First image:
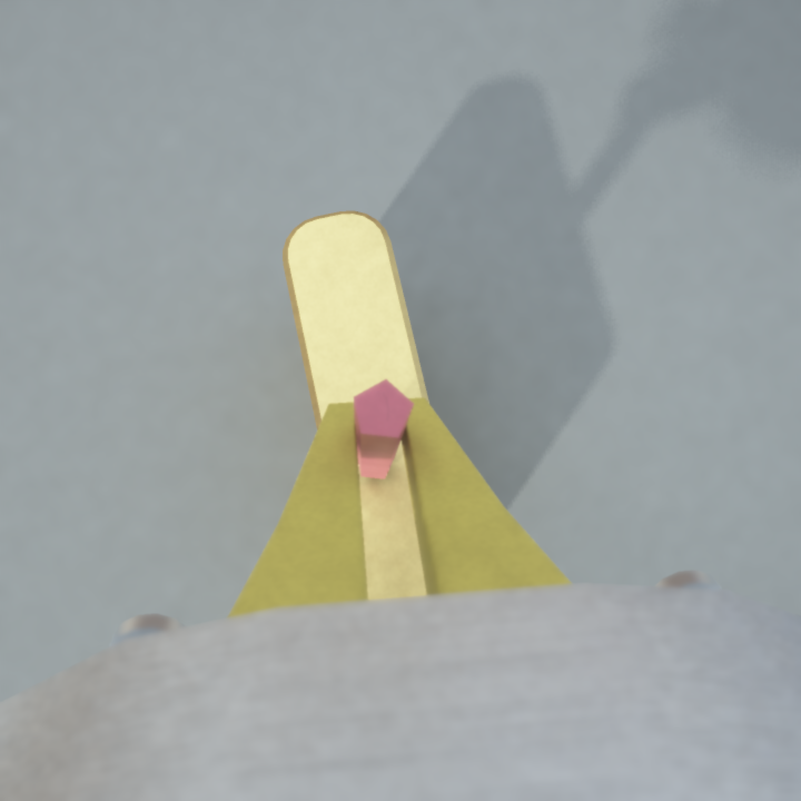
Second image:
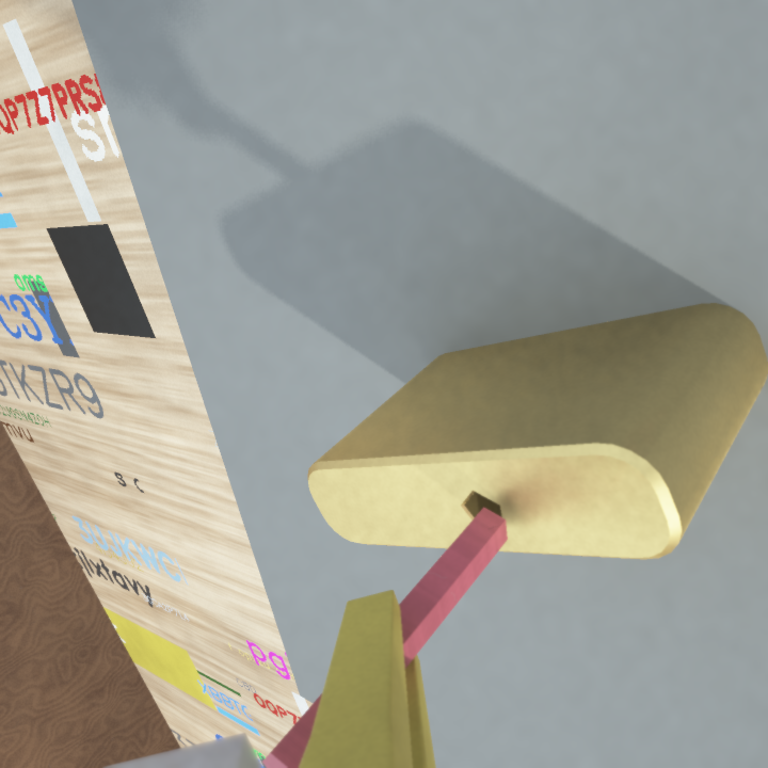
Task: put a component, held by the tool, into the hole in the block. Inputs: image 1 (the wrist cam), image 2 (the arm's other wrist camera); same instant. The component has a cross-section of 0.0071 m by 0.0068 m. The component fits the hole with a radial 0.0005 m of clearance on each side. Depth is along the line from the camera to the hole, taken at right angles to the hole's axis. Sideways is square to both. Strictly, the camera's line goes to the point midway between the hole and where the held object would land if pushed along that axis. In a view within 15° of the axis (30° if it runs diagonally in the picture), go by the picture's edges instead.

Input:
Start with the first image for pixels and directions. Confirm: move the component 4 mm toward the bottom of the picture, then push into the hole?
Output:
Not yet. That move goes the wrong way. Swing the component's rear end 2.3° to the left, pivoting on its tip. Shift the component 4 mm toward the top of the picture. Then slide it straight in.
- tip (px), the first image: (374, 461)
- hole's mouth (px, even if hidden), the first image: (373, 445)
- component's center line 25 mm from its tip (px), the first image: (377, 443)
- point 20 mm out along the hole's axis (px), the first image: (370, 426)
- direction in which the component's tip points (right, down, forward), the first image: [-0.05, 0.19, 0.98]
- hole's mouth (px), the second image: (483, 512)
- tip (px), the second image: (491, 524)
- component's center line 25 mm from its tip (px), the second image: (412, 619)
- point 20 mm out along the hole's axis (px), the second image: (422, 584)
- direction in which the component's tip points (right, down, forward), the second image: [0.58, -0.46, 0.67]
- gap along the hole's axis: 3 mm
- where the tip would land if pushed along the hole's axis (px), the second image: (499, 514)
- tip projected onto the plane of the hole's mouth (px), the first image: (375, 463)
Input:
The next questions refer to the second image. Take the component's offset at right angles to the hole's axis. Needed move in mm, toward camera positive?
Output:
-3 mm
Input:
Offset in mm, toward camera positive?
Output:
3 mm
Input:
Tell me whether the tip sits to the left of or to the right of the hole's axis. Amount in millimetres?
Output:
3 mm right
